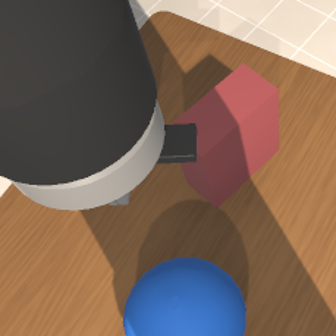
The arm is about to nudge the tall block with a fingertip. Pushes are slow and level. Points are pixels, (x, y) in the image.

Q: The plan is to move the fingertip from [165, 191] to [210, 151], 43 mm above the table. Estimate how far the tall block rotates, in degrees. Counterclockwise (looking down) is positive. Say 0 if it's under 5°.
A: 0
